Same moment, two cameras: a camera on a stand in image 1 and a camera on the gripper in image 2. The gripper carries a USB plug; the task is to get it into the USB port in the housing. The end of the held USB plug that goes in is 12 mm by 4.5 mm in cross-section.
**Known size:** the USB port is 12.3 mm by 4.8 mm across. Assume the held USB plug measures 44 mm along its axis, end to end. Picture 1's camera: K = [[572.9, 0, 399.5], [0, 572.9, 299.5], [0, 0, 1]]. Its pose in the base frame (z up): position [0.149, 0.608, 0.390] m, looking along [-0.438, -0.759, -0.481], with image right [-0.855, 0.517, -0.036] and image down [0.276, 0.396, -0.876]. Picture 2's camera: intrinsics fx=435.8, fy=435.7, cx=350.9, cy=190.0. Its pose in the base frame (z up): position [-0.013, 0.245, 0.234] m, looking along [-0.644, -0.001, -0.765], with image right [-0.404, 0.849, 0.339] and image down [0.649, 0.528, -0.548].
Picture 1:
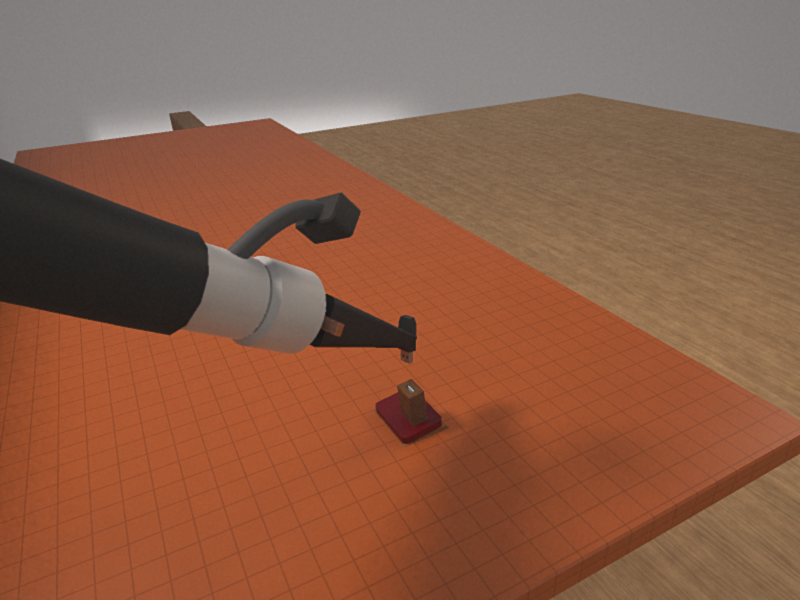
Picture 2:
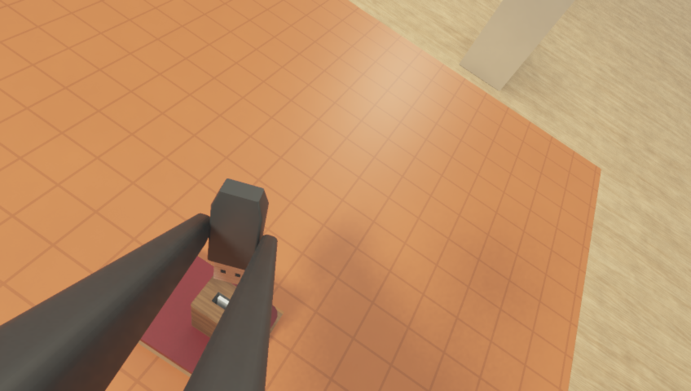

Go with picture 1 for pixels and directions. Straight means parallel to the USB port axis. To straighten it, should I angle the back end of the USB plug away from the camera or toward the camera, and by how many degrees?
Toward the camera, 15.6 degrees
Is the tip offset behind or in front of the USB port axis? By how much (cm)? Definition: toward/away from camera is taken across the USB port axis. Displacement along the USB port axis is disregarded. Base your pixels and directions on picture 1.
0.12 cm behind
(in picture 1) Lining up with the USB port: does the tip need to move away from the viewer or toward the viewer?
Toward
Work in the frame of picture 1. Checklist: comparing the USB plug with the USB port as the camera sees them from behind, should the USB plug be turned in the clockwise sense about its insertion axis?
Yes
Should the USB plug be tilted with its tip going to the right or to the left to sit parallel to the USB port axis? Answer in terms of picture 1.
Right
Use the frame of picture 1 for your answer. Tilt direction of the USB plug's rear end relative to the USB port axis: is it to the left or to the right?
Right
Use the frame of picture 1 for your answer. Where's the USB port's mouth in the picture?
(410, 388)
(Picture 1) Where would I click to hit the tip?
(406, 361)
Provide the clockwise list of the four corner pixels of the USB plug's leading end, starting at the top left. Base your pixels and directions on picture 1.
(400, 360), (403, 359), (412, 362), (409, 364)
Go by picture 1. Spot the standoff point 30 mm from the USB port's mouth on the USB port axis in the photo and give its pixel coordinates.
(406, 364)
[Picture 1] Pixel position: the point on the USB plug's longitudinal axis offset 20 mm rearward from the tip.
(407, 341)
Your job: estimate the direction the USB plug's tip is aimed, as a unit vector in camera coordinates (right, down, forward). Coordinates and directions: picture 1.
[-0.02, 0.96, 0.27]
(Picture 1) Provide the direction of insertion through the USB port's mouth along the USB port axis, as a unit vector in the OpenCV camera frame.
[0.13, 0.84, 0.52]
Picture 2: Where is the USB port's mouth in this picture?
(226, 304)
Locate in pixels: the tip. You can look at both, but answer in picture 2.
(231, 277)
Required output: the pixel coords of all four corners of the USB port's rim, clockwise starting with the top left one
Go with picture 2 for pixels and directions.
(218, 291), (242, 307), (235, 316), (211, 300)
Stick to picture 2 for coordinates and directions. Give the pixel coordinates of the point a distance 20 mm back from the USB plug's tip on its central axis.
(235, 242)
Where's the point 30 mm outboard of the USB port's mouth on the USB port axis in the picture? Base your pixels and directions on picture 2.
(231, 282)
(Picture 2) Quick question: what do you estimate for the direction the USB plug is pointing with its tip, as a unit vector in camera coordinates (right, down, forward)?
[-0.25, 0.73, 0.64]
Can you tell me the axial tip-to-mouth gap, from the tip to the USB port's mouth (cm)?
3.19
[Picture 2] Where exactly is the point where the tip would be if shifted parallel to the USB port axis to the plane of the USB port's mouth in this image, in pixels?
(226, 301)
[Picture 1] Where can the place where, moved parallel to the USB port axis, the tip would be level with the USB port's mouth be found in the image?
(410, 387)
